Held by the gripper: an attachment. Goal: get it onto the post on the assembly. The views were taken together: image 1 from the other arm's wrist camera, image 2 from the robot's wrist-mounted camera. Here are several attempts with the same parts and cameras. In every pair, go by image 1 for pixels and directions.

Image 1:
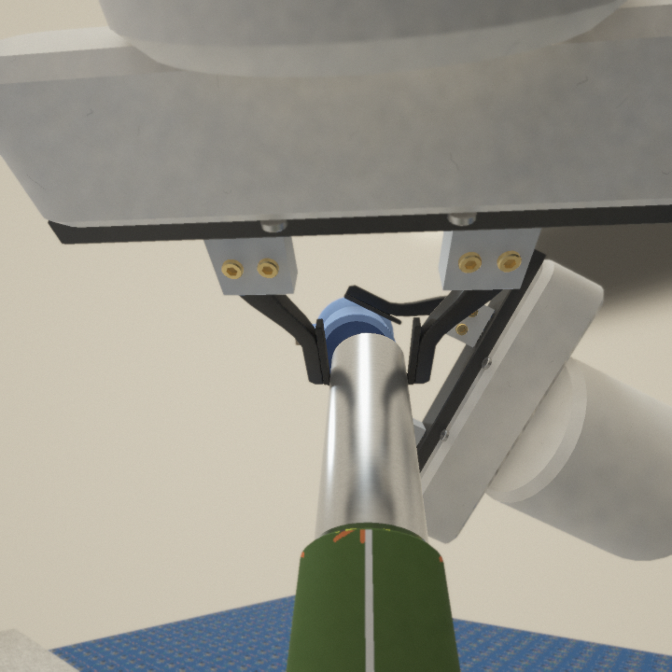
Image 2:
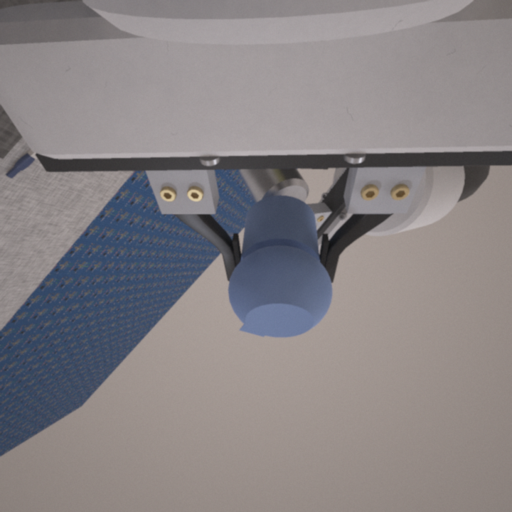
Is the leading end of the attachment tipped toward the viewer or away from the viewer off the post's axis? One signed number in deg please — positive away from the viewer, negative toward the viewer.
-26

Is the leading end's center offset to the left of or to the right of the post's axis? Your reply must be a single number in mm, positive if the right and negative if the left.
-4.1

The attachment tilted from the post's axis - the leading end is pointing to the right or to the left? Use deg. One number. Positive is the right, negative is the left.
3
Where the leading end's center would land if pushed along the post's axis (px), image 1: [356, 370]
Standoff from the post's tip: 8.2 mm

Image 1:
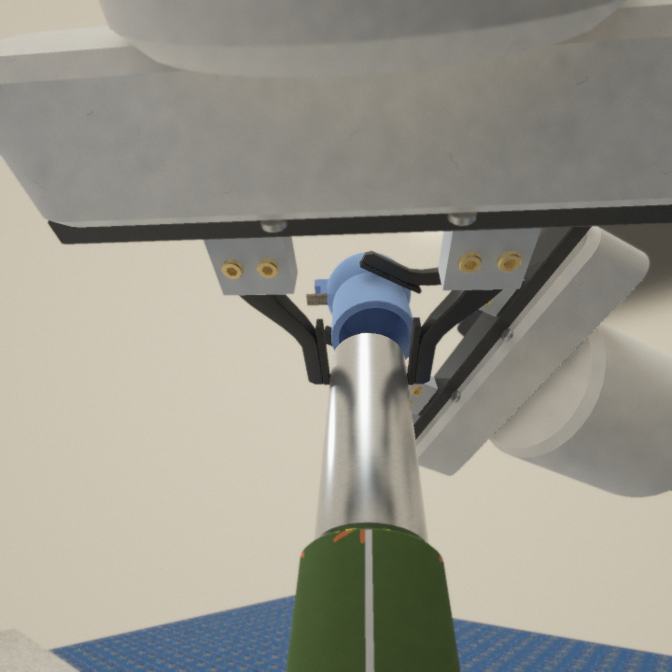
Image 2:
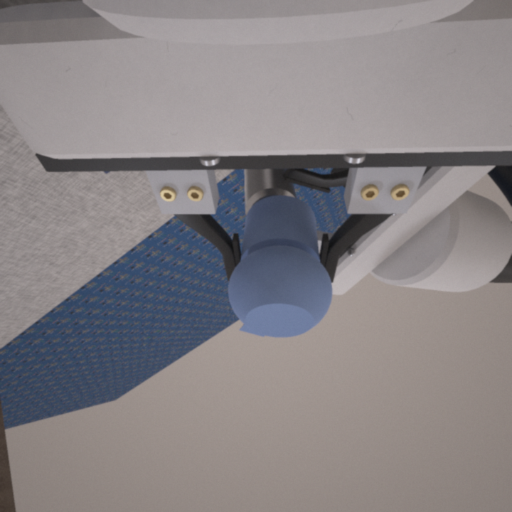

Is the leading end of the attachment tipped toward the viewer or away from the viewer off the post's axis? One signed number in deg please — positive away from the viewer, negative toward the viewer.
-5

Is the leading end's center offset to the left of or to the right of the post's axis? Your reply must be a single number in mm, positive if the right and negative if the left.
2.1

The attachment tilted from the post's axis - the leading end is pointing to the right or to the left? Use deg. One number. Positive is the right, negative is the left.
3
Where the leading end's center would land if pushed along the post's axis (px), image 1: [374, 353]
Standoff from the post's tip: 7.8 mm

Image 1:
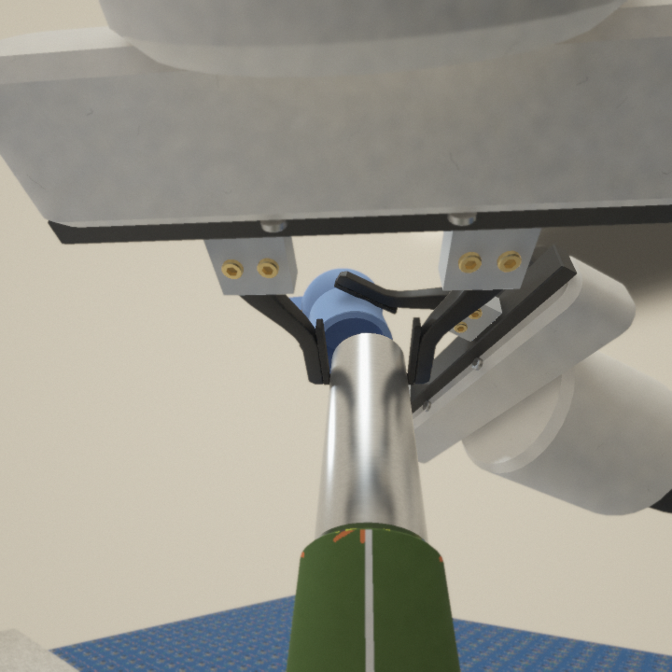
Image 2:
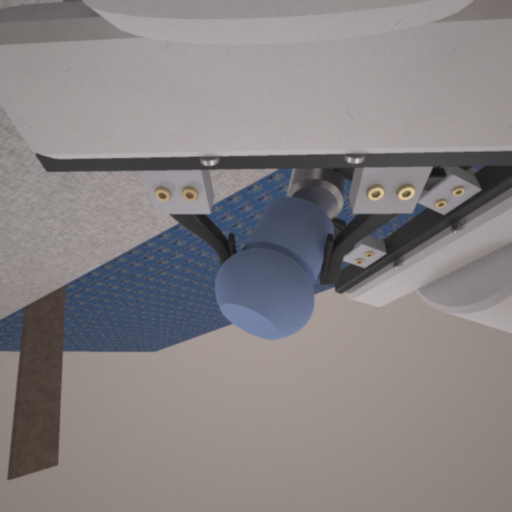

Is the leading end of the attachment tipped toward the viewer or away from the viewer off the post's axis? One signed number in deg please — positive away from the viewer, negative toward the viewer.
-9

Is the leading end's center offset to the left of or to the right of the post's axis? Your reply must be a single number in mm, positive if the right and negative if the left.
-5.4

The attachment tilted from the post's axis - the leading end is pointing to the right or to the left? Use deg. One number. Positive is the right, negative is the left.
9
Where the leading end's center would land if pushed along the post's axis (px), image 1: [351, 364]
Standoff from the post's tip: 8.1 mm
